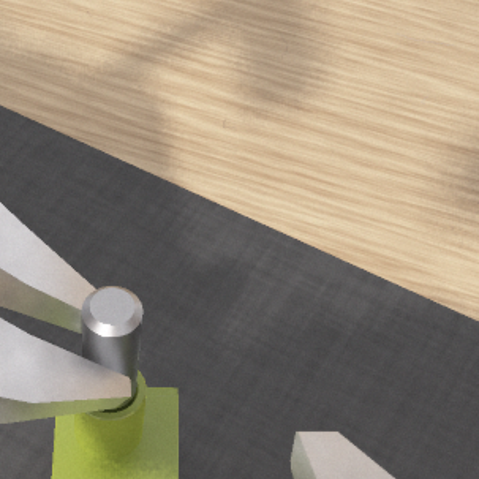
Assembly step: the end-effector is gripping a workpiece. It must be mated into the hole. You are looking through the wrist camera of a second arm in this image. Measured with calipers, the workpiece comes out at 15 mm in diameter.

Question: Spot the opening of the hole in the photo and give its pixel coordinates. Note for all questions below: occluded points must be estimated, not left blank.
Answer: (109, 388)
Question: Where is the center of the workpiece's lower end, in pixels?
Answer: (109, 389)
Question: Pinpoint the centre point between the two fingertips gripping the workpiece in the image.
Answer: (121, 360)
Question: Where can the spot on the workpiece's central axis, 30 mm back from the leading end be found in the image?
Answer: (111, 329)
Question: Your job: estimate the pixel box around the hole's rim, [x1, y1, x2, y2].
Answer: [81, 364, 138, 412]
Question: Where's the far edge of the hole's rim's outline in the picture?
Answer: (110, 364)
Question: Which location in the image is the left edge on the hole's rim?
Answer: (81, 387)
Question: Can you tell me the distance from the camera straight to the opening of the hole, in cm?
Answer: 26.5 cm
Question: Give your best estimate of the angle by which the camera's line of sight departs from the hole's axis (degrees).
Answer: 32.1°
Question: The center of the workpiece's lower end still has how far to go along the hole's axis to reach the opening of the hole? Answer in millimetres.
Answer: 0.3 mm
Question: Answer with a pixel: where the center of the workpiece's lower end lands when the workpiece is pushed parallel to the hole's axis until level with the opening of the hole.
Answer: (109, 389)
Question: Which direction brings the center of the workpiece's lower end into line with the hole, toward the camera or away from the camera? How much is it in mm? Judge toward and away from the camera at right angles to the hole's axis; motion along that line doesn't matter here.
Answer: away, 0.5 mm
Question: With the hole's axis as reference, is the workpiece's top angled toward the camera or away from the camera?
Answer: toward
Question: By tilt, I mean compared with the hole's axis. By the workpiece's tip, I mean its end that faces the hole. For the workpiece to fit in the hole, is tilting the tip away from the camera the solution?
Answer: No
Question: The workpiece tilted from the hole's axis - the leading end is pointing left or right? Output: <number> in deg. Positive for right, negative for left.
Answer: -0.3
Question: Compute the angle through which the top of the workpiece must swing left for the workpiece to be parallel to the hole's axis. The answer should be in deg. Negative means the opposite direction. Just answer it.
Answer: 0.3
